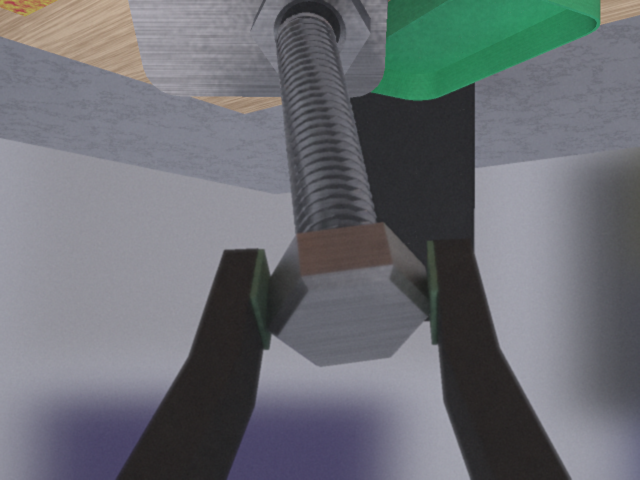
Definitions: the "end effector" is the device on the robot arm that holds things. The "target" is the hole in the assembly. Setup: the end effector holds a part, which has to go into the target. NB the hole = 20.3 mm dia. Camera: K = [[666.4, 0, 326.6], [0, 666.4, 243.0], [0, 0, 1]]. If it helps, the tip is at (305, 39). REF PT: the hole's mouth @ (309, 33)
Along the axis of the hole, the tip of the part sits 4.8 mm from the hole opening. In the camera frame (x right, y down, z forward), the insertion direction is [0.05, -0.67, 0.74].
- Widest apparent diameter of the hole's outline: 61 px
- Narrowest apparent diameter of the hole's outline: 57 px
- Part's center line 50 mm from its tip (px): (320, 132)
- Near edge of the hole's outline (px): (314, 4)
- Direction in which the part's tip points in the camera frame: [-0.11, -0.72, 0.68]
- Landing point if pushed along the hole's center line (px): (306, 32)
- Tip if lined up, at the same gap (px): (308, 39)
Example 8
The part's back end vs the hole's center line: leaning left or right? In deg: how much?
Right, 10°
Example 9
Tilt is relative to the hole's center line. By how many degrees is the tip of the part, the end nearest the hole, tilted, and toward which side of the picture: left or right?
10° to the left
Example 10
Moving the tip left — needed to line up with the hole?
No
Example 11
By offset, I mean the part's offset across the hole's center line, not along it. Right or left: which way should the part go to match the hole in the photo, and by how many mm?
Right, 1 mm
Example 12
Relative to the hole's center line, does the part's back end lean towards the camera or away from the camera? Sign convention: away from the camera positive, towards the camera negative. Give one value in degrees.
3
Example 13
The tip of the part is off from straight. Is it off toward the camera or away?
toward
